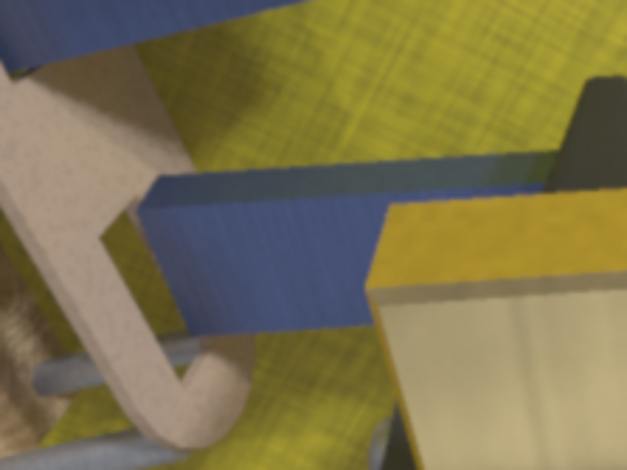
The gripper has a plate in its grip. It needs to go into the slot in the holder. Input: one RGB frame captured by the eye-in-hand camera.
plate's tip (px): (173, 258)
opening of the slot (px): (159, 295)
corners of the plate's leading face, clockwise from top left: (155, 175), (207, 300), (189, 337), (133, 209)
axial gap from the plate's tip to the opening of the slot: 3.1 mm
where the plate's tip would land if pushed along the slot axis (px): (148, 264)

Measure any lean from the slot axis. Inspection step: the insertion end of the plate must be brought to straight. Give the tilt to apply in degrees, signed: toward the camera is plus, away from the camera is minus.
-4°

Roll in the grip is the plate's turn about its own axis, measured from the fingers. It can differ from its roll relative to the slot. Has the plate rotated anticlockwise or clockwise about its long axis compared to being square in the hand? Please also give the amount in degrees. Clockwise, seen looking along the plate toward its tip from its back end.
0 deg

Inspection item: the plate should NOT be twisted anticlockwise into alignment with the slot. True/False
True

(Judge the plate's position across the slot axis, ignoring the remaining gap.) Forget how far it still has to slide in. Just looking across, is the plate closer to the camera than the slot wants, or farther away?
closer

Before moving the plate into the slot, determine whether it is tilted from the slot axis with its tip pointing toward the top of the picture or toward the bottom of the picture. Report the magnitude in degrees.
up, 9 deg
